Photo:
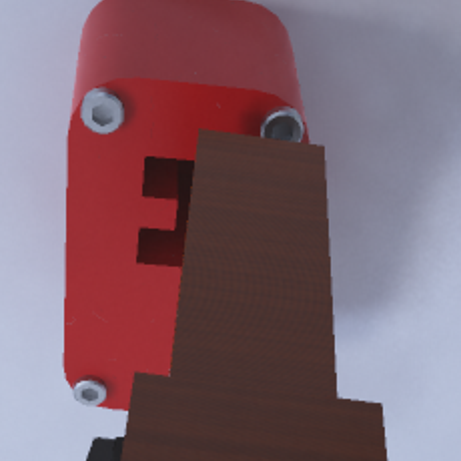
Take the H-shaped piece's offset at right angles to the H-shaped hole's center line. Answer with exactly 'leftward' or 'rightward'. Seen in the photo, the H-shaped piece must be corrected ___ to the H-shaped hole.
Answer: leftward
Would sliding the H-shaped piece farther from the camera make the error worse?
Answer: No
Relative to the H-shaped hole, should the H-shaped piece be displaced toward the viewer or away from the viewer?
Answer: Away from the viewer
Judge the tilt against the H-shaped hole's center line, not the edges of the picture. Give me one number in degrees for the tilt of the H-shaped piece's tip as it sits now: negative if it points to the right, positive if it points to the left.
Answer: -4°
